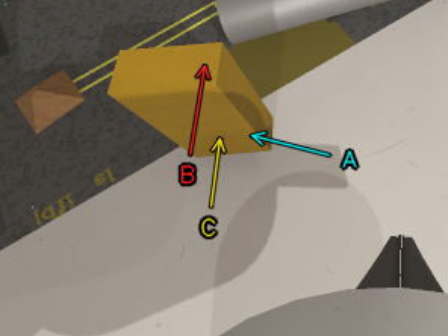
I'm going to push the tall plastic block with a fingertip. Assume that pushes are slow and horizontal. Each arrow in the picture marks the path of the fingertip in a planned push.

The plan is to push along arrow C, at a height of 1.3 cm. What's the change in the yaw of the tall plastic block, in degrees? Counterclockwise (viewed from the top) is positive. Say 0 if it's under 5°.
-19
